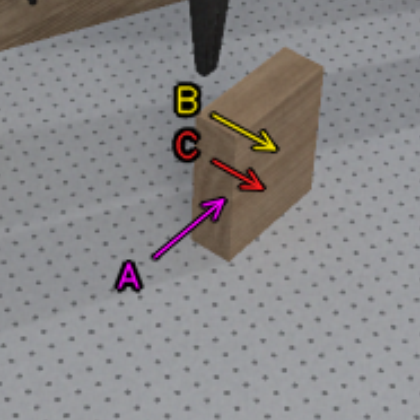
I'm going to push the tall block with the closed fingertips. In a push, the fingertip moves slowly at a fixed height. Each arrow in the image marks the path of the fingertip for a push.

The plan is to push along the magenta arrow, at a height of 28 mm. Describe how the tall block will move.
It slides along with almost no turn.
